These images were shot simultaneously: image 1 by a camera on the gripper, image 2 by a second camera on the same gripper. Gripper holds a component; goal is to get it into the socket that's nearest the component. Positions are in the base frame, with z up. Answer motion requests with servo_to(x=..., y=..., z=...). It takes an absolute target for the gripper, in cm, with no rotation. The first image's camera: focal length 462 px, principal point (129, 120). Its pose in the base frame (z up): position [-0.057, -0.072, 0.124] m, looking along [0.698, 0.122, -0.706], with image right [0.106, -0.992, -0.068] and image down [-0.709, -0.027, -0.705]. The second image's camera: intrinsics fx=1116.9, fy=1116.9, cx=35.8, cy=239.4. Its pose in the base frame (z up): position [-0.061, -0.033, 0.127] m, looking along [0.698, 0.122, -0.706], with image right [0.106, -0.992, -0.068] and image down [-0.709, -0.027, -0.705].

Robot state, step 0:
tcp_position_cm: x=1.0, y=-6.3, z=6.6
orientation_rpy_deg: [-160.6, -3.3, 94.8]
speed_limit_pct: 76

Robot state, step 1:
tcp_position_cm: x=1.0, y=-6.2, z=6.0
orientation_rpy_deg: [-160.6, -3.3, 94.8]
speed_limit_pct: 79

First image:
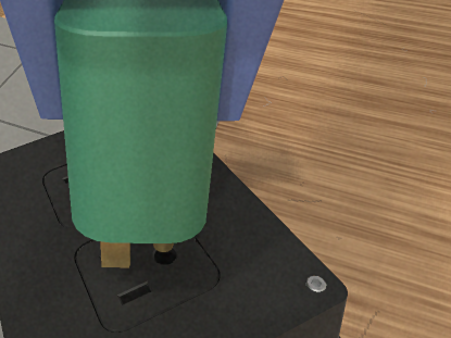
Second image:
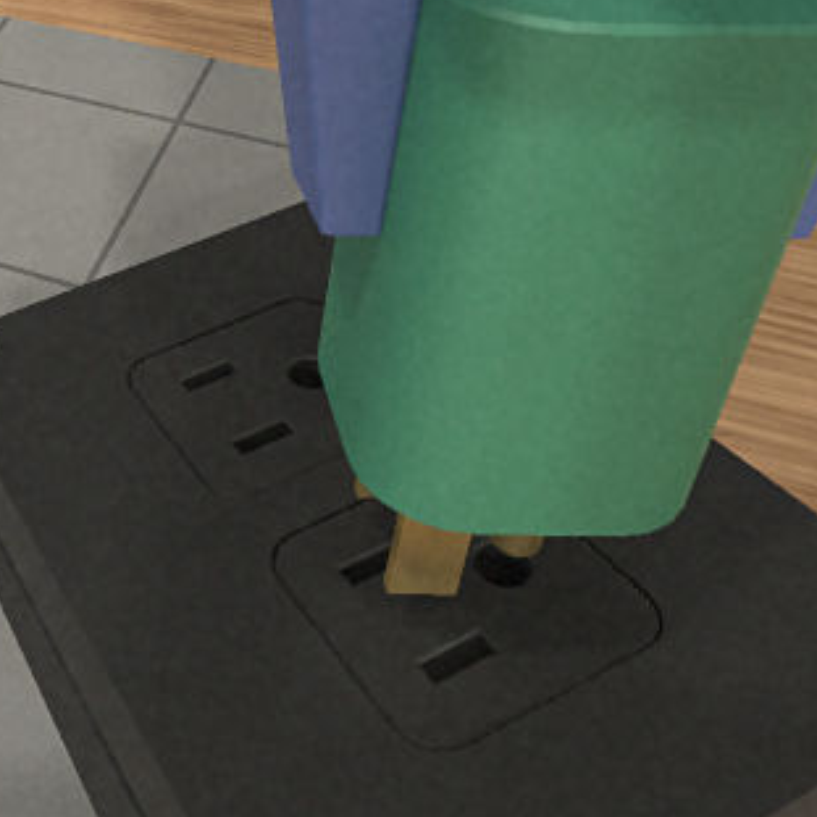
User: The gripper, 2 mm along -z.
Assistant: servo_to(x=1.0, y=-6.2, z=5.8)
